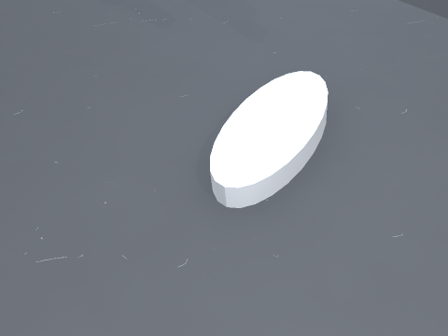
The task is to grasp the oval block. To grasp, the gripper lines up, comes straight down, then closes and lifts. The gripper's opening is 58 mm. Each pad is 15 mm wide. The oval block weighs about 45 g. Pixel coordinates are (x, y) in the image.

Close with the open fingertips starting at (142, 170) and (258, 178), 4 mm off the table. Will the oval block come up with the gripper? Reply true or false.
false
